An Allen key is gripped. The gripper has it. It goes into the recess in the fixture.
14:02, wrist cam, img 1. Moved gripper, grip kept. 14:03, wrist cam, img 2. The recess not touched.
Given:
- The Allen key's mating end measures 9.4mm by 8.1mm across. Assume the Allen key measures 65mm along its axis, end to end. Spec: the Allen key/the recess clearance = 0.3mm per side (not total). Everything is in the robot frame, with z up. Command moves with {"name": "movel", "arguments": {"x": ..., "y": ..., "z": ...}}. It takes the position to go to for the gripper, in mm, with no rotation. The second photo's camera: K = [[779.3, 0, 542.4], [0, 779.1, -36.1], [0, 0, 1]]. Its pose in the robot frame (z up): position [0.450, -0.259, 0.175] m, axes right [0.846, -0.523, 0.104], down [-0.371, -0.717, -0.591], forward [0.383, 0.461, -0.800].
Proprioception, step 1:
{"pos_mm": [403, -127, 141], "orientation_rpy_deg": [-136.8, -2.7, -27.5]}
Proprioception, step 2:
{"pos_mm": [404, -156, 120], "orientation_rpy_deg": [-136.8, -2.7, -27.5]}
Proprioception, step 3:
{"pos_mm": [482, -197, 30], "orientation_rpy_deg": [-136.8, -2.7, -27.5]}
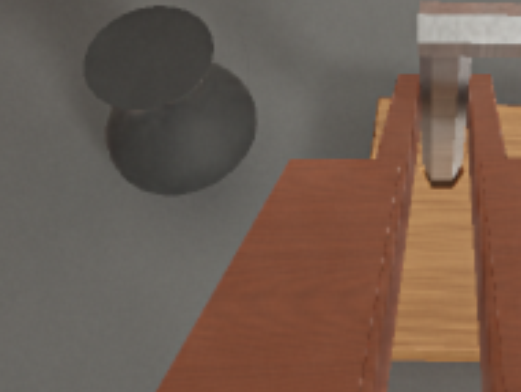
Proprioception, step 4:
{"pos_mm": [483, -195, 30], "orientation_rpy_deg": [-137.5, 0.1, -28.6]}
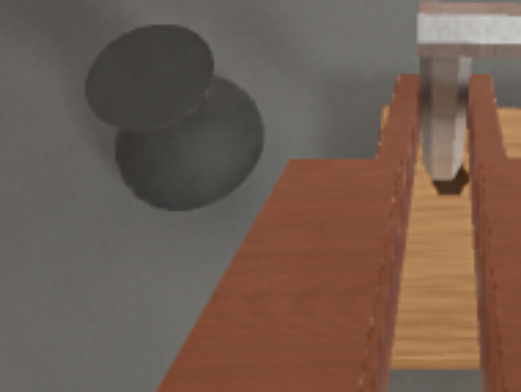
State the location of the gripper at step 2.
[404, -156, 120]
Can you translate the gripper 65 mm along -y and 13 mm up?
{"name": "movel", "arguments": {"x": 483, "y": -260, "z": 43}}
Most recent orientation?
[-137.5, 0.1, -28.6]
